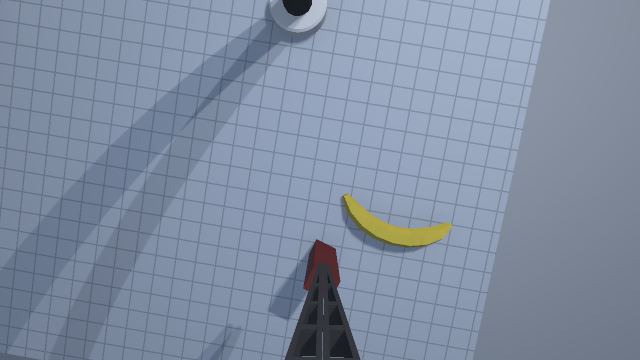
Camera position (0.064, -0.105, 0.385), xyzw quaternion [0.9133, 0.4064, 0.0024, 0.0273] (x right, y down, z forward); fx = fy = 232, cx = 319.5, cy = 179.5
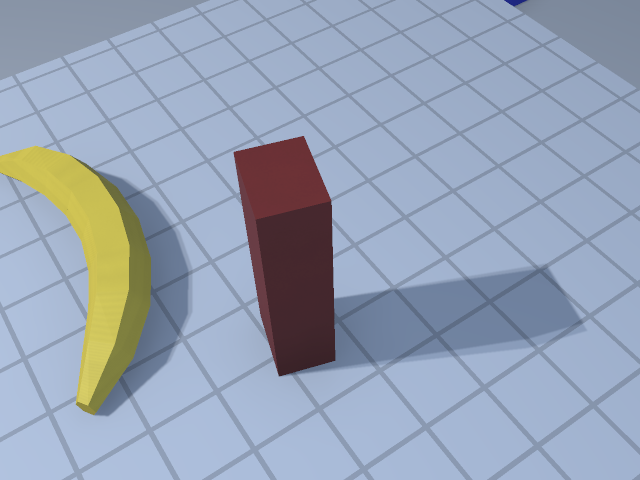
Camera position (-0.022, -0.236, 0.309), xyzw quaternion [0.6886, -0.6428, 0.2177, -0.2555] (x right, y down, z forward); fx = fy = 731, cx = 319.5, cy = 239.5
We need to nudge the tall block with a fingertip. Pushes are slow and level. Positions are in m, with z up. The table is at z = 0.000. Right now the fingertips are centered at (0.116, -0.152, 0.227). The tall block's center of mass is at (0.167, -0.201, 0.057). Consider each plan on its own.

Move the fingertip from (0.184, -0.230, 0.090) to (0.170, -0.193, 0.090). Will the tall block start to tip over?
Yes

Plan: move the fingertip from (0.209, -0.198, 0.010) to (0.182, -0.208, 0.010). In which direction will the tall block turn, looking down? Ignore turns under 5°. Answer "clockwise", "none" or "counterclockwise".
clockwise

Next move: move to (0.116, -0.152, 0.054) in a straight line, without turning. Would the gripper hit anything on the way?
No.
